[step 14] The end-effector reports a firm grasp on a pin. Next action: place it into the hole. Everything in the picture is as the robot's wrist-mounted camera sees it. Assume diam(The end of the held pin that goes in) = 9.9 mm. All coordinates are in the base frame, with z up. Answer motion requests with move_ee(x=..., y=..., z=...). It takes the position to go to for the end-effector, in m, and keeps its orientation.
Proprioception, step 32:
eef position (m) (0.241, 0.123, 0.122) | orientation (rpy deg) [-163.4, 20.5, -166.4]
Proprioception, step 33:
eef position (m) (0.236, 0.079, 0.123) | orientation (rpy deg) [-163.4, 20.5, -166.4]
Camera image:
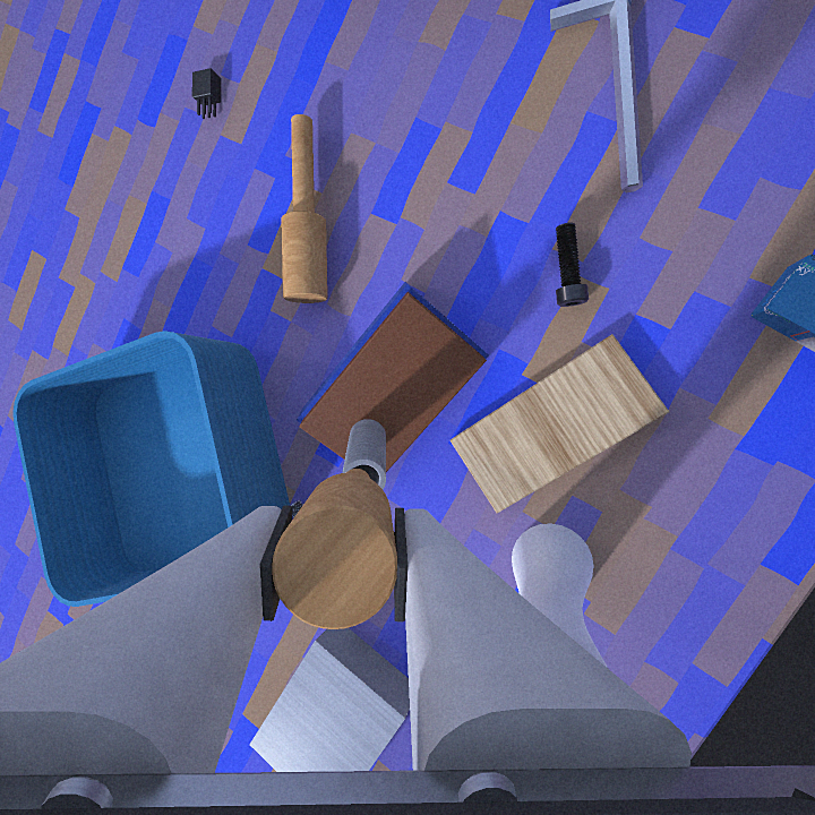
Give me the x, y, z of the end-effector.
(0.236, 0.079, 0.123)
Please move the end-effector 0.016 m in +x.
move_ee(x=0.252, y=0.079, z=0.123)
